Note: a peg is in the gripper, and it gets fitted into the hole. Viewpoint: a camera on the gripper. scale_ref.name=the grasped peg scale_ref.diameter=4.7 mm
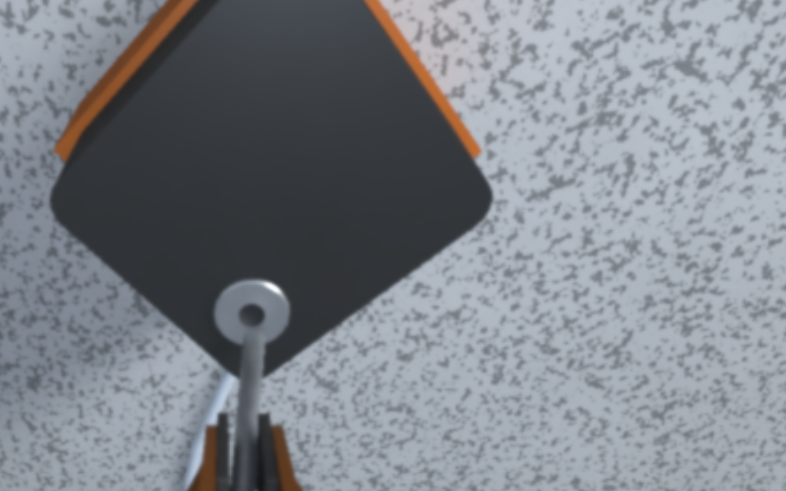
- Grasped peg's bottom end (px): (254, 337)
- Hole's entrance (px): (251, 315)
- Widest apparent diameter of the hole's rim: 27 px
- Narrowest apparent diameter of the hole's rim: 23 px
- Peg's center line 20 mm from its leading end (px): (249, 398)
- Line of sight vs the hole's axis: 32°
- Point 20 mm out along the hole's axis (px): (252, 368)
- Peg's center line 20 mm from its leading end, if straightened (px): (254, 393)
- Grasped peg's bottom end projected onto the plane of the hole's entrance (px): (253, 331)
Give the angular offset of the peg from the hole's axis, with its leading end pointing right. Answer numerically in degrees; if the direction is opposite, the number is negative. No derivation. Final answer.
3
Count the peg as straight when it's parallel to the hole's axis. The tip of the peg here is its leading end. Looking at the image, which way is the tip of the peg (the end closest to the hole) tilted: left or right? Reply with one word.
right
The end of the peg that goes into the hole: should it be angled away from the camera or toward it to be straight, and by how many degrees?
Away from the camera, 4°
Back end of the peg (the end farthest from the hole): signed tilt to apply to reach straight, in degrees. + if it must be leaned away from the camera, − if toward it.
-4°
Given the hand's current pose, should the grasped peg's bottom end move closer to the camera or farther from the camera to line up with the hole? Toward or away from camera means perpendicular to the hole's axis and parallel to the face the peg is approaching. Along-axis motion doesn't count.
Closer
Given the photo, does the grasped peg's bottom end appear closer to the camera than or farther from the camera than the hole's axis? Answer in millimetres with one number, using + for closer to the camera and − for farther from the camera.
-4.2
